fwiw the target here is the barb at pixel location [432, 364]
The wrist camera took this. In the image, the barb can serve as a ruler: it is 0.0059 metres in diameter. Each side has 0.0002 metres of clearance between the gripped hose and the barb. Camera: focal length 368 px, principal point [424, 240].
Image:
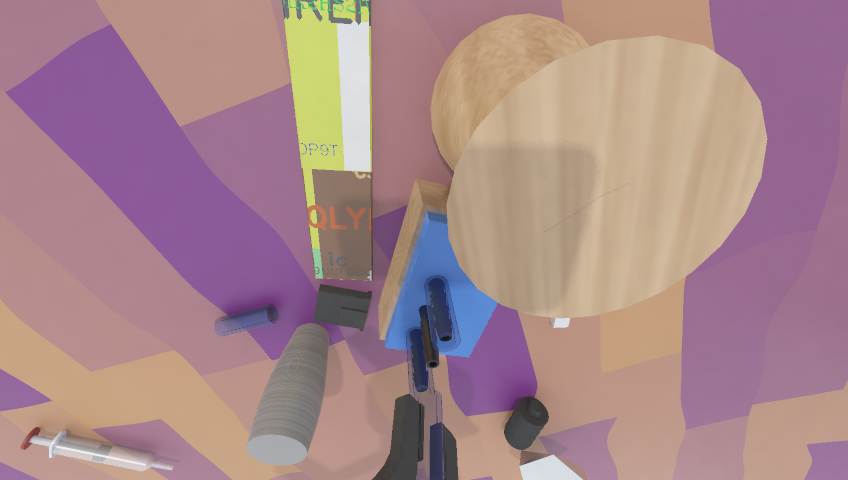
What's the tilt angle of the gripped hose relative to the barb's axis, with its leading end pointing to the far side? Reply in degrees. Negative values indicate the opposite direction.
+3.8
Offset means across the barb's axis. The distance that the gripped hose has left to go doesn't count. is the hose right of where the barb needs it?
no
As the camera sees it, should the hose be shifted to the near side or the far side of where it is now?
the near side
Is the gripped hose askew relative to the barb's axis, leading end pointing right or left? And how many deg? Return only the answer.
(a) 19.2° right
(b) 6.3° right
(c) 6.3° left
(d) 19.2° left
b
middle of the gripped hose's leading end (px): [427, 396]
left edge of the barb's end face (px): [426, 365]
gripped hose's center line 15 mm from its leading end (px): [427, 439]
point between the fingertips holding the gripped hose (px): [427, 415]
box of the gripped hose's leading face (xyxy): [413, 387, 441, 405]
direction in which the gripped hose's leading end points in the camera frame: [0.02, -0.52, 0.85]
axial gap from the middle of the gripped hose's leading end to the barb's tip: 9 mm
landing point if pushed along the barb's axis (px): [425, 372]
